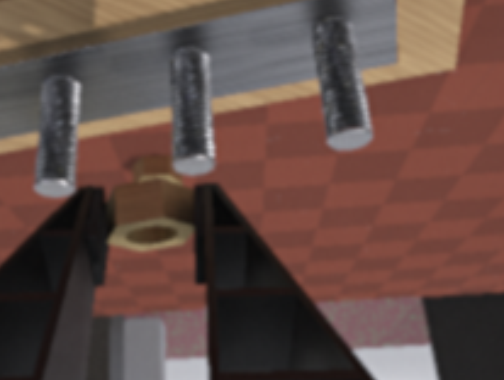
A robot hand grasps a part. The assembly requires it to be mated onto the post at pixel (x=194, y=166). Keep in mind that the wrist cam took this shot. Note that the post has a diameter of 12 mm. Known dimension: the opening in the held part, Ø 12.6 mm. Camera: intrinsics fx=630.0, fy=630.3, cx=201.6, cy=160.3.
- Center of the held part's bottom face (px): [148, 196]
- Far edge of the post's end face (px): [193, 175]
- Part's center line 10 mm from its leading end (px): [151, 234]
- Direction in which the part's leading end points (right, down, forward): [-0.11, -0.89, 0.44]
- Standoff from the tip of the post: 15.0 mm
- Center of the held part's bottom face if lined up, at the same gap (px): [196, 217]
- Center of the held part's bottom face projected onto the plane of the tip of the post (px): [148, 141]
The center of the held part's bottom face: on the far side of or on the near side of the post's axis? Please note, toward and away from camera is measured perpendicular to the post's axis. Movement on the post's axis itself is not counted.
Near side
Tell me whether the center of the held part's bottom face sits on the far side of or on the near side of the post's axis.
Near side
